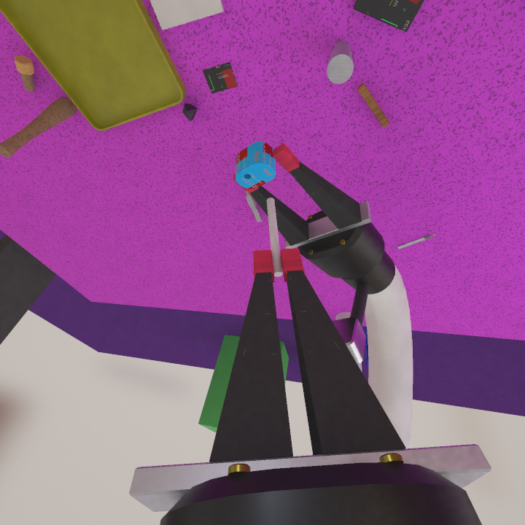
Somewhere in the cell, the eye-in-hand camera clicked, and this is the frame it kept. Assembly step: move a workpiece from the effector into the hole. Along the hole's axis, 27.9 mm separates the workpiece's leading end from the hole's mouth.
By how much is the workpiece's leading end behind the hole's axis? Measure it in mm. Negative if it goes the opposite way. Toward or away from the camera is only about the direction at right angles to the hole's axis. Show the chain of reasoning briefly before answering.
Tip at [270, 200], hole at [247, 176]
Gap along the axis ≈ 27.9 mm
Pushed straight in, it lands at [269, 166]
Its miss has a component of 9.7 px toward the viewer
Scale that way ≈ 0.97 px/mm
Offset = 9.7 / 0.97 = 10.0 mm
Answer: -10.0
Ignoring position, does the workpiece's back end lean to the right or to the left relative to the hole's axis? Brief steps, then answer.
Tip at [270, 200]
50 mm back along its center line: [277, 265]
If it were straight, that would be at [271, 272]
The difference has a component of 4.5 px to the right
At about 1.75 px/mm, that's 4.5 / 1.75 = 2.6 mm
Its back end leans asin(2.6 / 50) = 3° that way, so its tip points to the left
Answer: Right
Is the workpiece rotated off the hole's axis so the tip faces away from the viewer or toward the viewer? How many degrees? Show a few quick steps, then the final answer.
If it were straight, the workpiece would be seen about 55° from end-on
It's seen about 45° from end-on
Its back end leans 55 - 45 = 10° toward the viewer, so its tip points away from the viewer
Answer: 10° away
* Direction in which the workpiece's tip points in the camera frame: [-0.06, -0.84, 0.54]
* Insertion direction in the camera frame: [0.00, -0.92, 0.38]
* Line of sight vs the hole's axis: 50°
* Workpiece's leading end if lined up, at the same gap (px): [246, 209]
